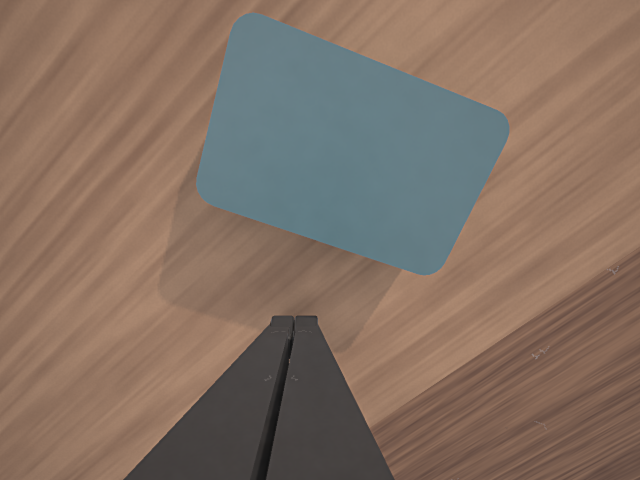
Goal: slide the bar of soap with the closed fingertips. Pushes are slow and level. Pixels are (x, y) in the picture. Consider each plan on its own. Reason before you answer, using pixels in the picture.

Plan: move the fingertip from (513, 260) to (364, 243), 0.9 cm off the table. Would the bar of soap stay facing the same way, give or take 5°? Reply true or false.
Center of mass: (345, 157)
Looking along the push, its line passes 2.8 cm left of the center of mass.
Pushing on the left turns it clockwise.
Answer: false

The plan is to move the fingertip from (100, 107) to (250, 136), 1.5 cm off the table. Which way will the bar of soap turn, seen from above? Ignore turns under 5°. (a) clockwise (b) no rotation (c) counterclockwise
Center of mass: (345, 157)
Looking along the push, its line passes 0.1 cm left of the center of mass.
That leaves almost no lever to turn it.
Answer: b

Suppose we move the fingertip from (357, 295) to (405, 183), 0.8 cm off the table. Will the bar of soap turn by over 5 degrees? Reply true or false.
Center of mass: (345, 157)
Looking along the push, its line passes 2.2 cm right of the center of mass.
Pushing on the right turns it counterclockwise.
Answer: true

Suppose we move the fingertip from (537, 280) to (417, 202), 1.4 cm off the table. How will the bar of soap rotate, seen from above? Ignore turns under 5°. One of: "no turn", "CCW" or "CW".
Center of mass: (345, 157)
Looking along the push, its line passes 0.1 cm right of the center of mass.
That leaves almost no lever to turn it.
Answer: no turn

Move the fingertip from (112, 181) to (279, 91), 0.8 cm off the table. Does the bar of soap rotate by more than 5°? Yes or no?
Center of mass: (345, 157)
Looking along the push, its line passes 2.6 cm left of the center of mass.
Pushing on the left turns it clockwise.
Answer: Yes

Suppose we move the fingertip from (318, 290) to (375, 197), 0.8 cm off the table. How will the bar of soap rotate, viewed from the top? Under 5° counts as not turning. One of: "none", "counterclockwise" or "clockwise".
Center of mass: (345, 157)
Looking along the push, its line passes 1.6 cm right of the center of mass.
Pushing on the right turns it counterclockwise.
Answer: counterclockwise
